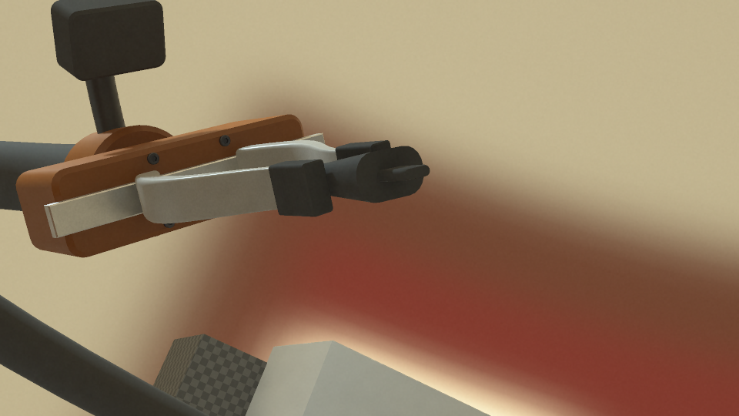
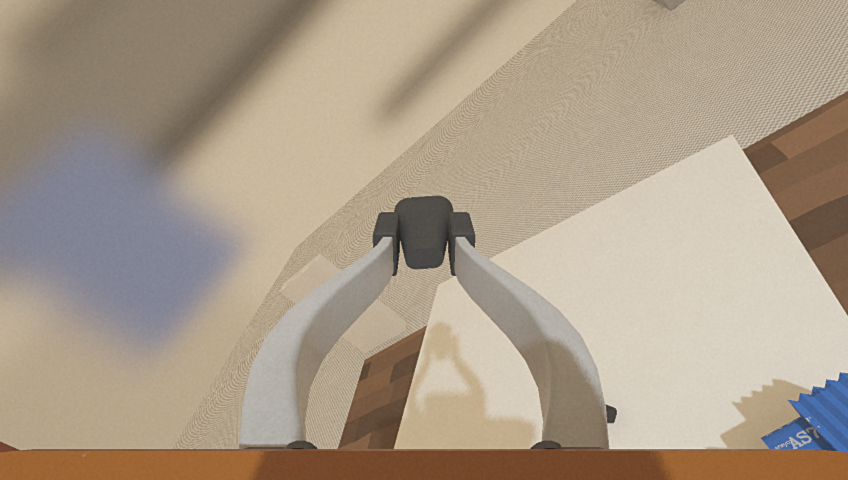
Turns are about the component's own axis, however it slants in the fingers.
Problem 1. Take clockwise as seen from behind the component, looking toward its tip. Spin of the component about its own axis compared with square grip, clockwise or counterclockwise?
Counterclockwise
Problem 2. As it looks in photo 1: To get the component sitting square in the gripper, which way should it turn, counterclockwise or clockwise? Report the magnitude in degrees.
Counterclockwise, 4 degrees
